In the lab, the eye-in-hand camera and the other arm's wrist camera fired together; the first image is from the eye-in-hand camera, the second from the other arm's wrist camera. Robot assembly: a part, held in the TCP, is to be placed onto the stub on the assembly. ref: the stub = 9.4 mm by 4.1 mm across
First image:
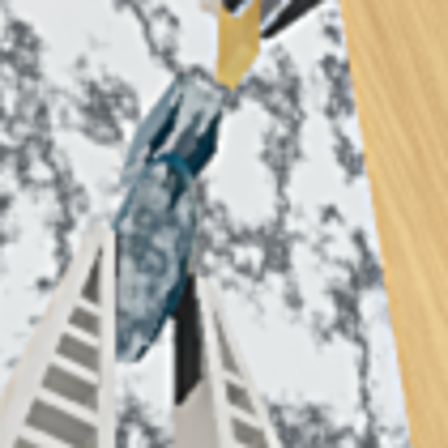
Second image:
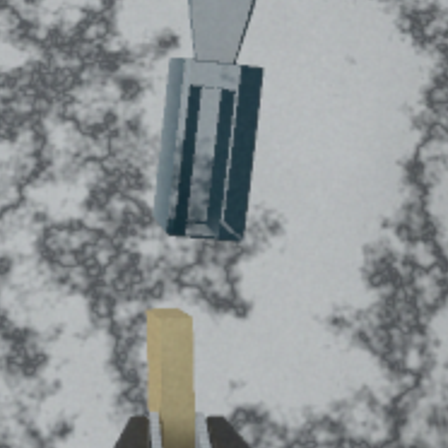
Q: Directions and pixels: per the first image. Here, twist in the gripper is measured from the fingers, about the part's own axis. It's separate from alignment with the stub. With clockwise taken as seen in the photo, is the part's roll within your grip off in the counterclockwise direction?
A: No

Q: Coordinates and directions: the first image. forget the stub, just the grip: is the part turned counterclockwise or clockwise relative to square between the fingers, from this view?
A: clockwise

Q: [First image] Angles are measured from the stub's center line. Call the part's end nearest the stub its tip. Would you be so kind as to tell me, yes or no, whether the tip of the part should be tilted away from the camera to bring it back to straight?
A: No

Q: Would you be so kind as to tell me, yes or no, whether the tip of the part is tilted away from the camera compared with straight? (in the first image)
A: Yes

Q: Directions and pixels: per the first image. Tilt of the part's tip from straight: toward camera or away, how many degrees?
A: Away, 10°

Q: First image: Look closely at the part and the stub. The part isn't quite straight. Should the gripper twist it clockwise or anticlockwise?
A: anticlockwise

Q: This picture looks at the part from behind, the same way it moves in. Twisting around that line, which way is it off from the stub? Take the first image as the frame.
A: Clockwise.

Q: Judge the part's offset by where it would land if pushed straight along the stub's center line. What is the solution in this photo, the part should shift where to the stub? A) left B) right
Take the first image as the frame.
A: B

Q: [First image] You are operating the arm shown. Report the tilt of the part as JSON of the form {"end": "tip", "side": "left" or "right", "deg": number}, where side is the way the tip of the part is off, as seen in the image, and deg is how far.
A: {"end": "tip", "side": "right", "deg": 2}

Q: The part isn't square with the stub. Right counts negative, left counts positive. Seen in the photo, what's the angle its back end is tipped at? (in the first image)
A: 2°

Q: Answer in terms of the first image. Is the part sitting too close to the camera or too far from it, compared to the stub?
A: Too far

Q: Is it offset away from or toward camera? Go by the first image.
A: Away

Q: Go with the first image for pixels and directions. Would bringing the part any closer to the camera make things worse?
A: No
